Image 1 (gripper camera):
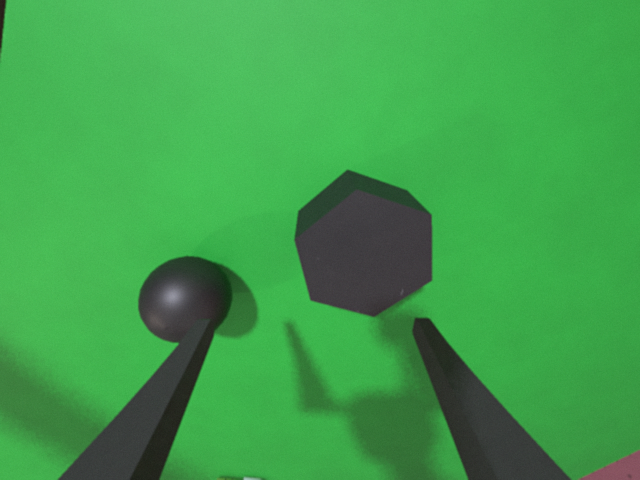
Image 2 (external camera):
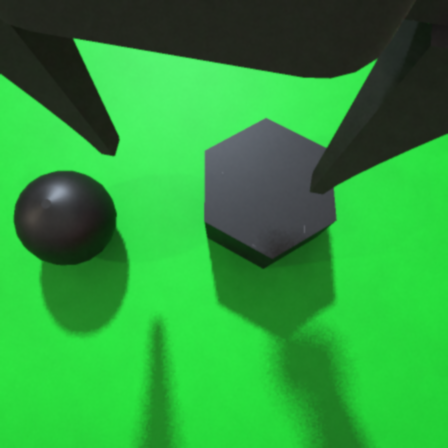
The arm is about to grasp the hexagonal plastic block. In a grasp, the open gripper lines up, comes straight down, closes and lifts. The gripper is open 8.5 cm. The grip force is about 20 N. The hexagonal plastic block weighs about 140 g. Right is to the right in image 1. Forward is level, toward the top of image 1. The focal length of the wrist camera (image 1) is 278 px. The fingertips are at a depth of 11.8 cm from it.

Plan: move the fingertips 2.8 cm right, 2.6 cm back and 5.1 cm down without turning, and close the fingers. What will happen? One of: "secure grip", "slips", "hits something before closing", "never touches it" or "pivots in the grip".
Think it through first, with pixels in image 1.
Open fingertips: (290, 296) and (424, 296)
Their height above the table: 2.4 cm
Way in: clear.
The fingers overlap it by 1.5 cm from their tips.
They meet a corner or a slope.
That's too steep for friction to hold.
Answer: slips

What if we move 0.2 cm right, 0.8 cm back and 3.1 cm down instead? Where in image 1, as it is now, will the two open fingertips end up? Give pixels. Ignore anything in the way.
(238, 295) and (396, 294)

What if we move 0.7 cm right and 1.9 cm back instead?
(237, 357) and (423, 355)
